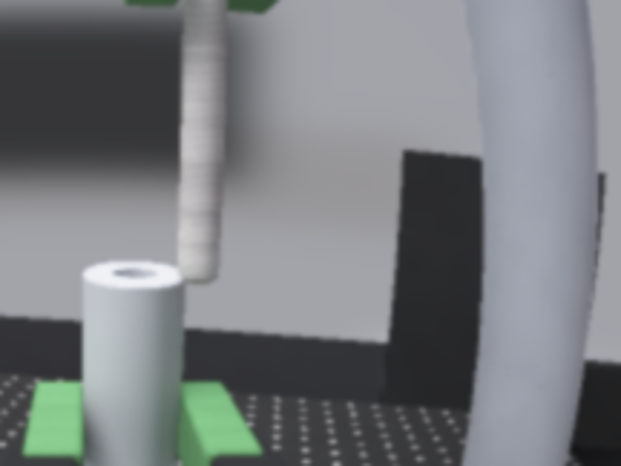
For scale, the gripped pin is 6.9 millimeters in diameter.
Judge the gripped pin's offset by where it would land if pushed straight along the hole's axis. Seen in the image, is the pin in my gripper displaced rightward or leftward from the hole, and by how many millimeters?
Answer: Rightward, 10.8 mm
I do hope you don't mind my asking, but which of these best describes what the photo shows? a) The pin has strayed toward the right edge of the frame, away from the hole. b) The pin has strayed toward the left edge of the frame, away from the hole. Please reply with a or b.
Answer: a
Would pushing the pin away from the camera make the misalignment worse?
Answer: No
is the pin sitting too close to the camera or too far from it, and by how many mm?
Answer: too close to the camera, 5.1 mm
